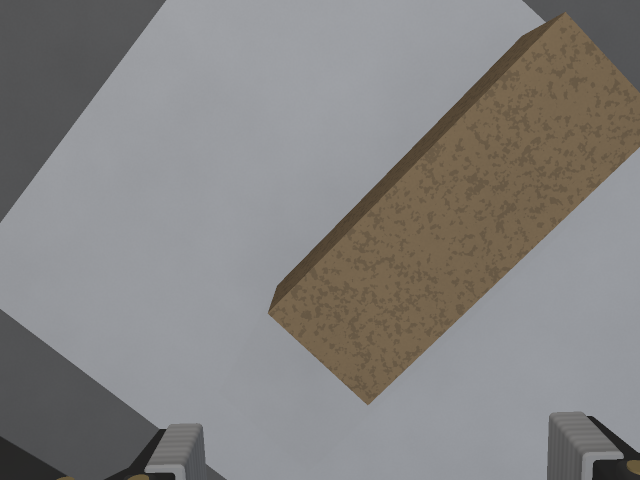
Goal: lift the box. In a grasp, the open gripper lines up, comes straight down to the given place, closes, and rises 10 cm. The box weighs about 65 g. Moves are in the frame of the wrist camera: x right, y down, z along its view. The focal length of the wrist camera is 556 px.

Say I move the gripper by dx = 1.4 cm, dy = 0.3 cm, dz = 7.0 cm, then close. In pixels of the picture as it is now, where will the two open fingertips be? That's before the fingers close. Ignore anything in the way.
(282, 399) and (509, 392)

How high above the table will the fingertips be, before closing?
2.7 cm

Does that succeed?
No.
